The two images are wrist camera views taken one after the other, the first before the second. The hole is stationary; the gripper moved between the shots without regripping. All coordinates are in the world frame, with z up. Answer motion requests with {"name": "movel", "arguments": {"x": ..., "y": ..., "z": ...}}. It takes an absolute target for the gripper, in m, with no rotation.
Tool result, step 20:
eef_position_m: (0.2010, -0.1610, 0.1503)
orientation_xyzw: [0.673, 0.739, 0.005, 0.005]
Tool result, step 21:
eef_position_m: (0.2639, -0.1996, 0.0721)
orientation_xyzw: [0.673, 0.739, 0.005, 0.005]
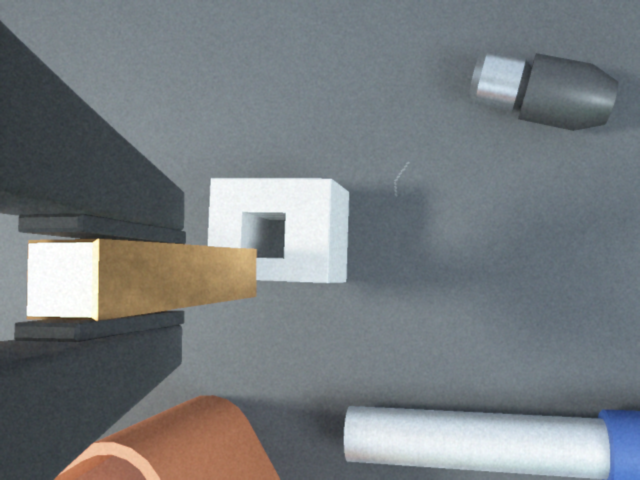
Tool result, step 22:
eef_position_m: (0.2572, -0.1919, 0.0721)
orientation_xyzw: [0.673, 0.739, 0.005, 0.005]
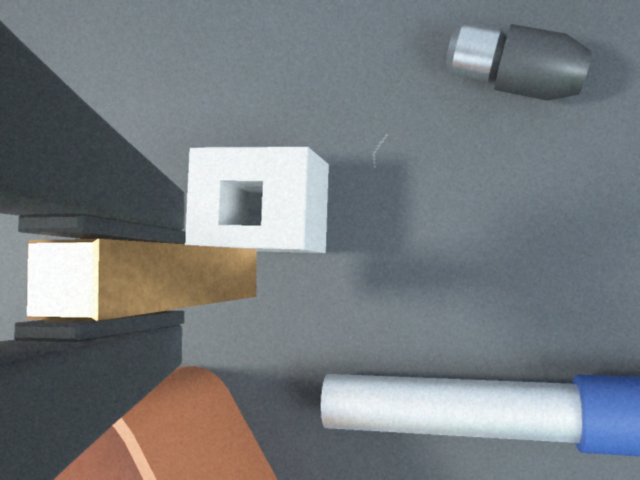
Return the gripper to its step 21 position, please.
{"name": "movel", "arguments": {"x": 0.2639, "y": -0.1996, "z": 0.0721}}
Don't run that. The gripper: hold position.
{"name": "movel", "arguments": {"x": 0.2572, "y": -0.1919, "z": 0.0721}}
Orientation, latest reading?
[0.673, 0.739, 0.005, 0.005]
